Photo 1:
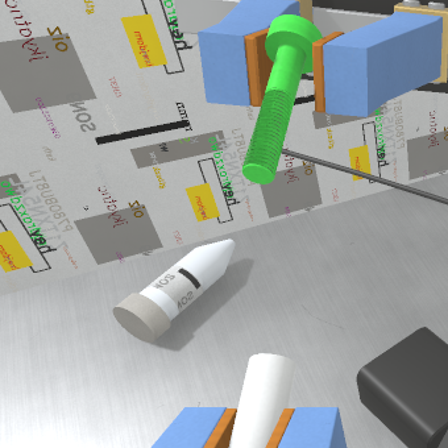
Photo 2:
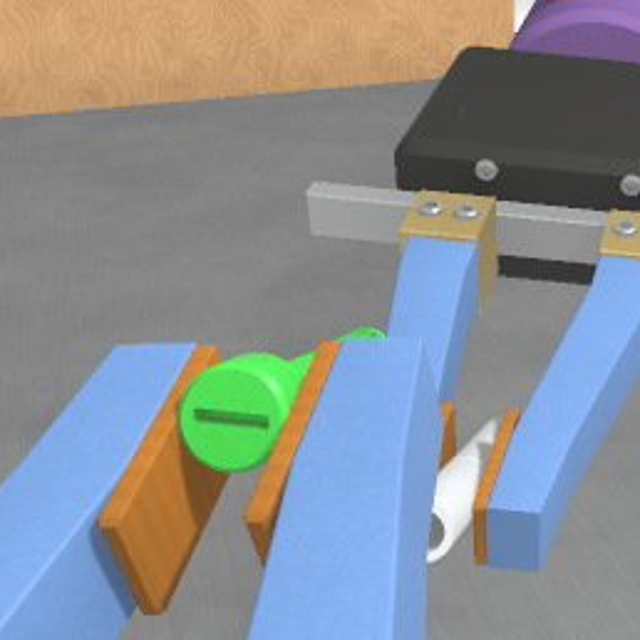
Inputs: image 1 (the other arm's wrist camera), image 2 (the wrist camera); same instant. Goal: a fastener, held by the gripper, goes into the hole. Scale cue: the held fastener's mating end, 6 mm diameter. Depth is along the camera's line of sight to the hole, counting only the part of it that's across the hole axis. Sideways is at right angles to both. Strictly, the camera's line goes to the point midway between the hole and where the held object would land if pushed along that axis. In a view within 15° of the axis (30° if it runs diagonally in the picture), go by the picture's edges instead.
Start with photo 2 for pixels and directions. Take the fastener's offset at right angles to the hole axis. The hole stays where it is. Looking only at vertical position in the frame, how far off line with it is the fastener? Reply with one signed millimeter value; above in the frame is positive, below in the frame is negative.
+33.2 mm

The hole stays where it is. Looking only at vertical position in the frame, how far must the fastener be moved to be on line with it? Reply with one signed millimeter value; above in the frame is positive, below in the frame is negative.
-33.2 mm
